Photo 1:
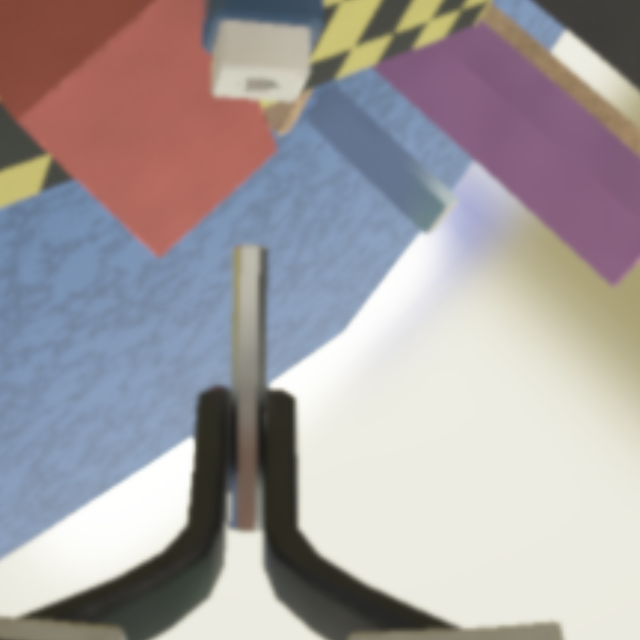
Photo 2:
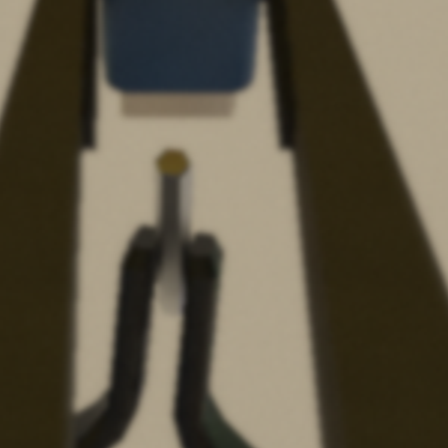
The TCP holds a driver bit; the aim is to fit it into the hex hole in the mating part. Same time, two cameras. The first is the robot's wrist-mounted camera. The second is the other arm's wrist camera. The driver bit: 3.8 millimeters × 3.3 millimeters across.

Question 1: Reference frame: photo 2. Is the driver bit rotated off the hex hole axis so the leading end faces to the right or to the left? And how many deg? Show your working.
Leading end at (173, 161)
30 mm back along its center line: (173, 299)
If it were straight, that would be at (168, 312)
The difference has a component of 5.1 px to the right
At about 9.02 px/mm, that's 5.1 / 9.02 = 0.6 mm
Its back end leans asin(0.6 / 30) = 1° that way, so its leading end points to the left
Answer: left, 1°
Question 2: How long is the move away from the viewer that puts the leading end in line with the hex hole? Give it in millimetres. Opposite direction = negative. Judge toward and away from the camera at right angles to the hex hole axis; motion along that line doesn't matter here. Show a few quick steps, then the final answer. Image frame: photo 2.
Photo 2: leading end at (173, 161), hex hole at (176, 77)
Photo 1: leading end at (250, 247), hex hole at (258, 86)
Let g be the gap along the axis, d the offset away from photo 2's camera, and s the offset to the right in photo 2
s ≈ -0.1 mm
In photo 2 it looks 8.2 mm out along the axis: 0.59 g - 0.81 d = 8.2
In photo 1 it looks 17.5 mm out along the axis: 0.93 g + 0.36 d + 0.03 s = 17.5
Solving: g = 17.7 mm, d = 2.8 mm
Answer: -2.8
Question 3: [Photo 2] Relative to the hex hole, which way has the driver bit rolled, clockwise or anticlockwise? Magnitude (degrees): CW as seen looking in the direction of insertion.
anticlockwise, 9°
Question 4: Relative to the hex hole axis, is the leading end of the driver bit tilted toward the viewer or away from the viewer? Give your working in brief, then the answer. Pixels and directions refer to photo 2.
Leading end at (173, 161)
30 mm back along its center line: (173, 299)
If it were straight, that would be at (168, 312)
The difference has a component of 13.0 px away from the viewer
At about 8.11 px/mm, that's 13.0 / 8.11 = 1.6 mm
Its back end leans asin(1.6 / 30) = 3° that way, so its leading end points toward the viewer
Answer: toward
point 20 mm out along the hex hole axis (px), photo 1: (252, 263)
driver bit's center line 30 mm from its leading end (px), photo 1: (246, 522)
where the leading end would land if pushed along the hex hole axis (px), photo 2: (176, 52)
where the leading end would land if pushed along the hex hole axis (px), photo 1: (255, 94)
